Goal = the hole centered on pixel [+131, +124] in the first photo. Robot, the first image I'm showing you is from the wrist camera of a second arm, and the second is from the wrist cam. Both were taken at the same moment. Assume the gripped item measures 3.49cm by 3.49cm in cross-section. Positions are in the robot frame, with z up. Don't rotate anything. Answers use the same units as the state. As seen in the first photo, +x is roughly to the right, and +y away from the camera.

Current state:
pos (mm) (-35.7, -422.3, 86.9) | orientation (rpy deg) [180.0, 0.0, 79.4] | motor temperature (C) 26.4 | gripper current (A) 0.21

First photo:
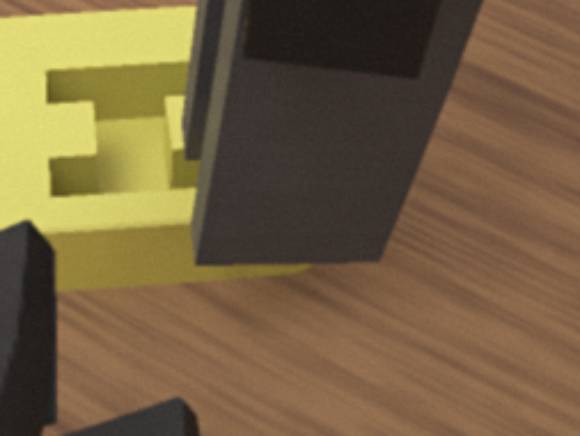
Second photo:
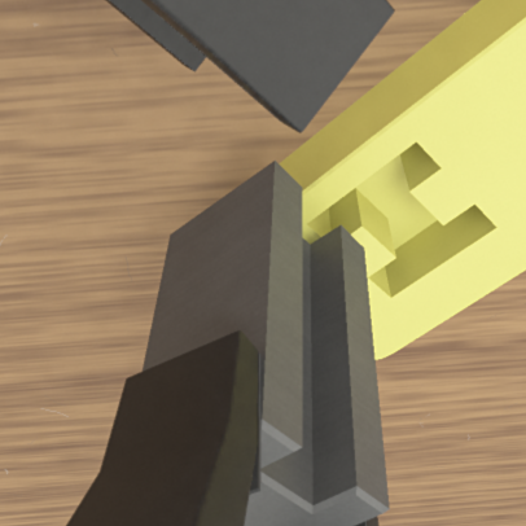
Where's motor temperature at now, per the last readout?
26.4 C

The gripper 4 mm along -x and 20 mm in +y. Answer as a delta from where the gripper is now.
(-4.0, 20.0, 0.0)
